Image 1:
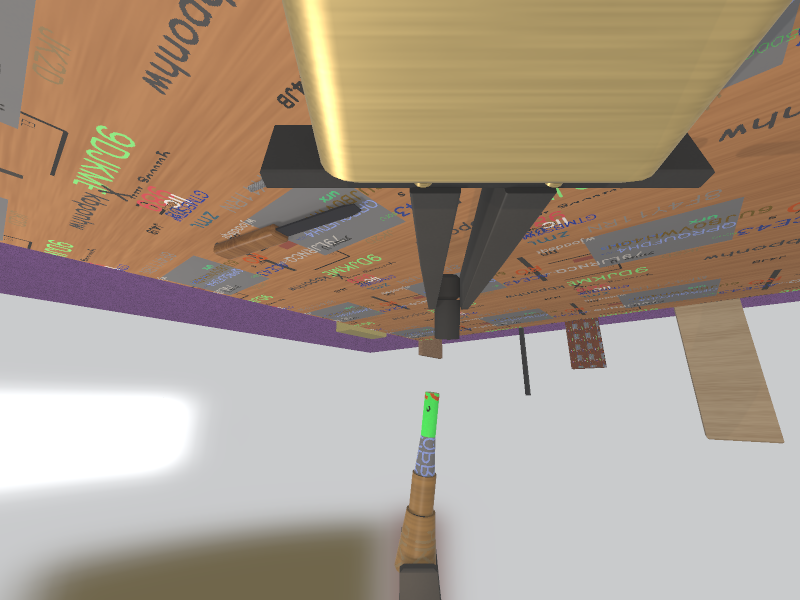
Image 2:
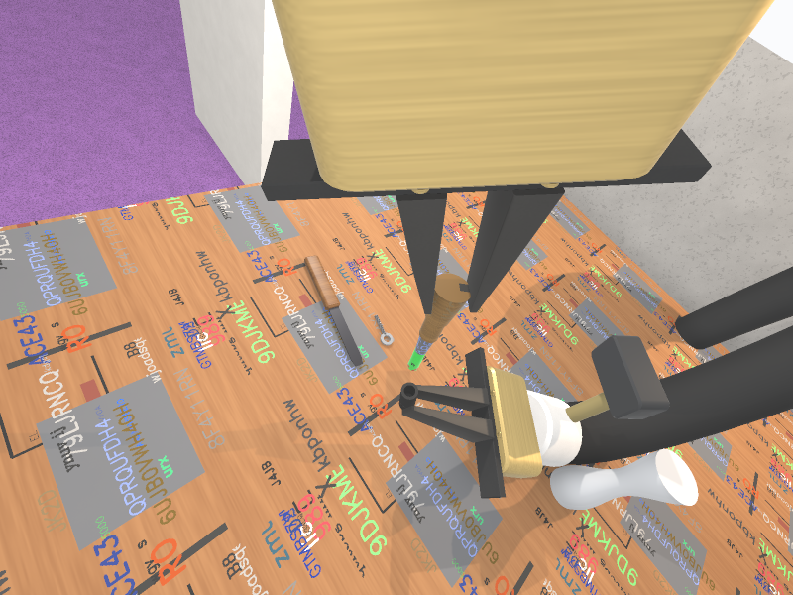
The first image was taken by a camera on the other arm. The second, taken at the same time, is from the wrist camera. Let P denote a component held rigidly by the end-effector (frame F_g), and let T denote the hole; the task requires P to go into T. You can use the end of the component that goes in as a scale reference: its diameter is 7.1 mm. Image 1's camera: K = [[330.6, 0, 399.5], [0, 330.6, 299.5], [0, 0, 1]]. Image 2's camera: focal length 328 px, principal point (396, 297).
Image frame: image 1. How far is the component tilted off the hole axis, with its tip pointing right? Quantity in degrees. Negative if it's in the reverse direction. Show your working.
Tip at (432, 392)
50 mm back along its center line: (421, 502)
If it were straight, that would be at (432, 493)
The difference has a component of 10.0 px left
At about 2.1 px/mm, that's 10.0 / 2.1 = 4.8 mm
Its back end leans asin(4.8 / 50) = 6° that way, so its tip points right
=> 6

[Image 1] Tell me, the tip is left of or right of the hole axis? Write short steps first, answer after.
Tip at (432, 392), hole at (446, 338)
Gap along the axis ≈ 26.7 mm
Pushed straight in, it lands at (432, 338)
Its miss has a component of 14.5 px left
Scale that way ≈ 2.06 px/mm
Offset = 14.5 / 2.06 = 7.0 mm
=> Left

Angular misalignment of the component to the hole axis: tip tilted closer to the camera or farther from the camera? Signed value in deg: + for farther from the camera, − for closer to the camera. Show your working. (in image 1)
Tip at (432, 392)
50 mm back along its center line: (421, 502)
If it were straight, that would be at (432, 493)
The difference has a component of 11.6 px closer to the camera
At about 1.27 px/mm, that's 11.6 / 1.27 = 9.1 mm
Its back end leans asin(9.1 / 50) = 10° that way, so its tip points farther from the camera
=> 10
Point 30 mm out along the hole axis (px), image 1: (446, 399)
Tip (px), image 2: (412, 366)
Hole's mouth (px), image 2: (409, 390)
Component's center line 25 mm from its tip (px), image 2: (423, 345)
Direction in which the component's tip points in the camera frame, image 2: [-0.21, 0.64, 0.74]
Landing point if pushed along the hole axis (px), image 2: (409, 380)

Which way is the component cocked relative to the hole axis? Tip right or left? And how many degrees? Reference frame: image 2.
8° left
